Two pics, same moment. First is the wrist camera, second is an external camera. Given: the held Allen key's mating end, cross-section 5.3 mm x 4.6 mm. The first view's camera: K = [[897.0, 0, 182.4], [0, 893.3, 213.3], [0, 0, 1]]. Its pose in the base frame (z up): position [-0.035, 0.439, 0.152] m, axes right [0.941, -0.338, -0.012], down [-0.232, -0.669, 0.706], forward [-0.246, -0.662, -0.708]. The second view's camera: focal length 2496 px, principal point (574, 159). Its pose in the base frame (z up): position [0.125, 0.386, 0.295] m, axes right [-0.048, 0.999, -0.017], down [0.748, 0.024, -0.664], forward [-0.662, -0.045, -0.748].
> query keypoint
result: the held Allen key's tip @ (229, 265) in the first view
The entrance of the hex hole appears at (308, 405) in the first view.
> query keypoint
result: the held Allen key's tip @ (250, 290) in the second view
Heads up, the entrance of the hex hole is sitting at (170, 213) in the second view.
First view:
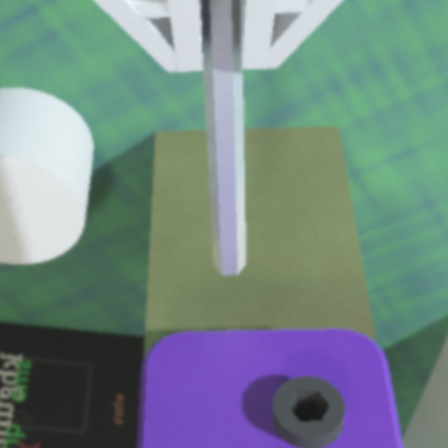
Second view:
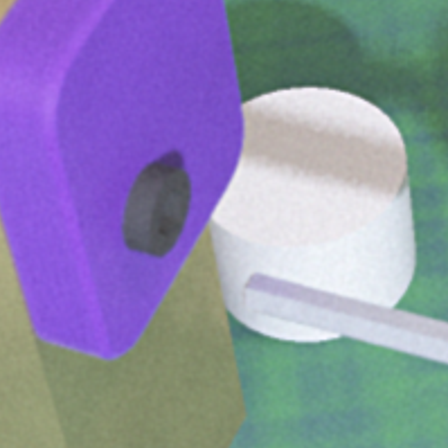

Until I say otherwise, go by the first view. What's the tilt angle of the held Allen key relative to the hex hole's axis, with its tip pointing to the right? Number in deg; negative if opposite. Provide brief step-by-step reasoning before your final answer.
Tip at (229, 265)
50 mm back along its center line: (220, 2)
If it were straight, that would be at (225, 2)
The difference has a component of 4.8 px to the left
At about 7.92 px/mm, that's 4.8 / 7.92 = 0.6 mm
Its rear end leans asin(0.6 / 50) = 1° that way, so its tip points to the right
So: 1
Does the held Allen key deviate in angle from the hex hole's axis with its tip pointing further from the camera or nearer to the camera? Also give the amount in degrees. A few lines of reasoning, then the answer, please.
If it were straight, the held Allen key would be seen about 42° from end-on
It's seen about 42° from end-on
Its rear end leans 42 - 42 = 0°
So: 0 degrees
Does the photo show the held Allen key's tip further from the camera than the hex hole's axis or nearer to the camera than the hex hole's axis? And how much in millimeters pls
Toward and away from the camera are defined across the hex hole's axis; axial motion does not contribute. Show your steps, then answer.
The first view: tip at (229, 265), hex hole at (308, 405)
The second view: tip at (250, 290), hex hole at (170, 213)
Let g be the gap along the axis, d the offset away from the first view's camera, and s the offset to the right in the first view
s ≈ -12.9 mm
In the first view it looks 21.1 mm out along the axis: 0.55 g + 0.83 d + 0.07 s = 21.1
In the second view it looks 12.0 mm out along the axis: 0.93 g + 0.29 d - 0.25 s = 12.0
Solving: g = 1.5 mm, d = 25.5 mm
So: Further, 25.5 mm
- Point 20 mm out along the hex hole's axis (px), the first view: (316, 320)
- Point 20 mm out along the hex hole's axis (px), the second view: (331, 257)
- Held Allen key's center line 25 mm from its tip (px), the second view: (437, 340)
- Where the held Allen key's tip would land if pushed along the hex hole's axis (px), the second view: (238, 287)
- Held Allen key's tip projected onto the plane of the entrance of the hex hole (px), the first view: (229, 272)
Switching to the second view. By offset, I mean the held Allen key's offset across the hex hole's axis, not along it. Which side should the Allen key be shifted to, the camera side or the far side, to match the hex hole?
The camera side, 27.7 mm.
